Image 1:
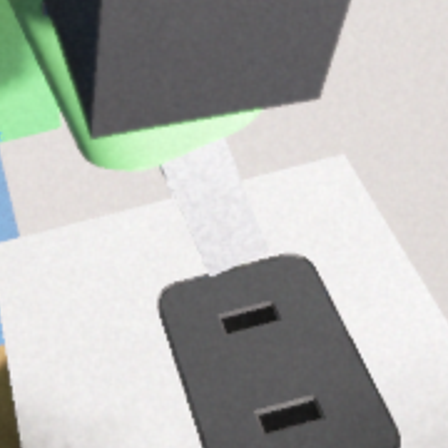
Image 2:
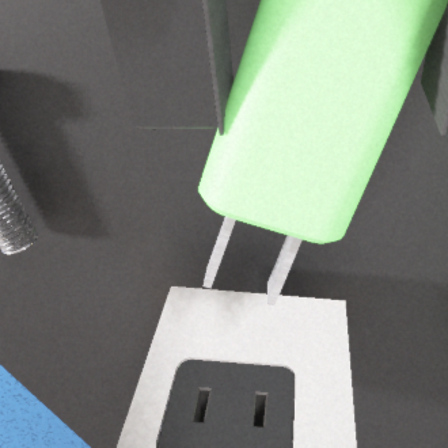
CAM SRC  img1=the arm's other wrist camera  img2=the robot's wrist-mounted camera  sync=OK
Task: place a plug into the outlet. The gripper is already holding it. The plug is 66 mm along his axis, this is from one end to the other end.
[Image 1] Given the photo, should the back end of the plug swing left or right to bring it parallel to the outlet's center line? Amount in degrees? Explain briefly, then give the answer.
Tip at (216, 220)
10 mm back along its center line: (186, 147)
If it were straight, that would be at (212, 158)
The difference has a component of 26.3 px left
At about 10.15 px/mm, that's 26.3 / 10.15 = 2.6 mm
Its back end leans asin(2.6 / 10) = 15° that way, so its tip points right
Final answer: 15° right

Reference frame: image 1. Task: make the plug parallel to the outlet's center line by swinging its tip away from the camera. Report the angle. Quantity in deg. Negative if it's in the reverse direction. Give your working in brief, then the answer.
Tip at (216, 220)
10 mm back along its center line: (186, 147)
If it were straight, that would be at (212, 158)
The difference has a component of 14.4 px farther from the camera
At about 7.96 px/mm, that's 14.4 / 7.96 = 1.8 mm
Its back end leans asin(1.8 / 10) = 10° that way, so its tip points closer to the camera
Final answer: 10

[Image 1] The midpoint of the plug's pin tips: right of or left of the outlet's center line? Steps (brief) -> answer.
Tip at (216, 220), outlet at (268, 364)
Gap along the axis ≈ 31.0 mm
Pushed straight in, it lands at (227, 372)
Its miss has a component of 41.2 px left
Scale that way ≈ 8.24 px/mm
Offset = 41.2 / 8.24 = 5.0 mm
Final answer: left

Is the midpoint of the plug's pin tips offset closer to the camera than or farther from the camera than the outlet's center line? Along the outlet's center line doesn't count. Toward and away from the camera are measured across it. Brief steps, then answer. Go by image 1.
Image 1: tip at (216, 220), outlet at (268, 364)
Image 2: tip at (239, 287), outlet at (230, 406)
Let g be the gap along the axis, d the offset away from image 1's camera, and s the offset to the right in image 1
s ≈ -5.0 mm
In image 1 it looks 13.0 mm out along the axis: 0.47 g + 0.88 d + 0.04 s = 13.0
In image 2 it looks 20.4 mm out along the axis: 0.52 g - 0.36 d - 0.77 s = 20.4
Solving: g = 30.8 mm, d = -1.5 mm
Final answer: closer
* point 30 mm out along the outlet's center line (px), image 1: (265, 216)
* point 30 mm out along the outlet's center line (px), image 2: (234, 311)
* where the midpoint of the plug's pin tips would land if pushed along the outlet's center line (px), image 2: (235, 384)
